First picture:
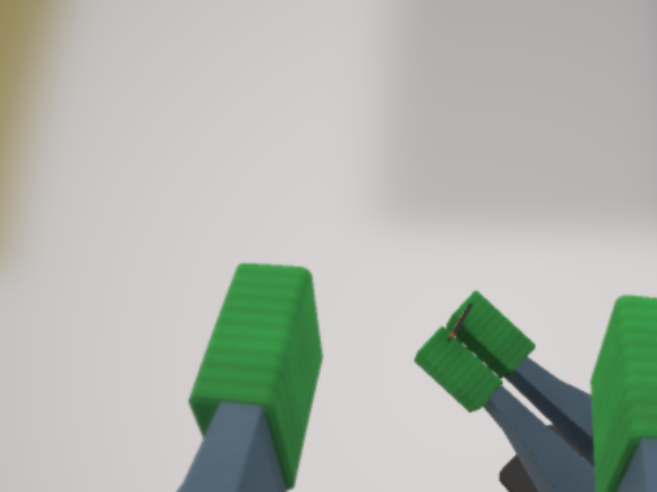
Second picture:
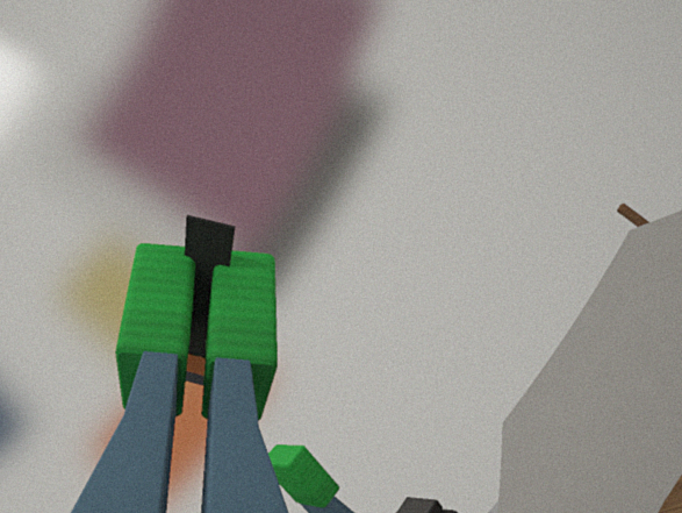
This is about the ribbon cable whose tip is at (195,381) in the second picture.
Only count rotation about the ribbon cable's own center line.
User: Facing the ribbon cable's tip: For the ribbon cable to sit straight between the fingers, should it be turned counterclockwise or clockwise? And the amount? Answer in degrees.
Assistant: Clockwise, 13 degrees
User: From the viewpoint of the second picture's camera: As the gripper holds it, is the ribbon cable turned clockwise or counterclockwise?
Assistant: Clockwise
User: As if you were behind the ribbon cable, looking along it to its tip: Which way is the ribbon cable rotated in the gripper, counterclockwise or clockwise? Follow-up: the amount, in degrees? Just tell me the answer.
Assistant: Clockwise, 13 degrees
